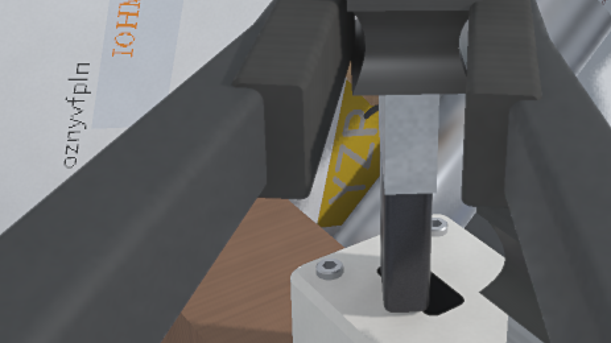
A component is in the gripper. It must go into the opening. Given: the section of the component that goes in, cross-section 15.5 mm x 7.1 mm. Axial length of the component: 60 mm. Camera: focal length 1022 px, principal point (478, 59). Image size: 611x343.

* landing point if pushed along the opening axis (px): (403, 287)
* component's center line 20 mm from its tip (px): (405, 171)
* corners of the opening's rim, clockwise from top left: (372, 269), (409, 254), (469, 301), (430, 319)
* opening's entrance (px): (419, 285)
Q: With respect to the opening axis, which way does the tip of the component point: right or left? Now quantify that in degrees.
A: 0 degrees
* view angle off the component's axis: 54 degrees
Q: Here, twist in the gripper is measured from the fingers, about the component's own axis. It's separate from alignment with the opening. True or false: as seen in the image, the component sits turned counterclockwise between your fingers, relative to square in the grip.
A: True
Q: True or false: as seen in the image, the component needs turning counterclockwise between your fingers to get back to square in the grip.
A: False
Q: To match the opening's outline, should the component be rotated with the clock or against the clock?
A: against
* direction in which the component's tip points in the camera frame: [-0.04, 0.92, 0.39]
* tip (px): (404, 283)
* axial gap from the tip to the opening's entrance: 0.8 mm
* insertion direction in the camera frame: [-0.04, 0.92, 0.39]
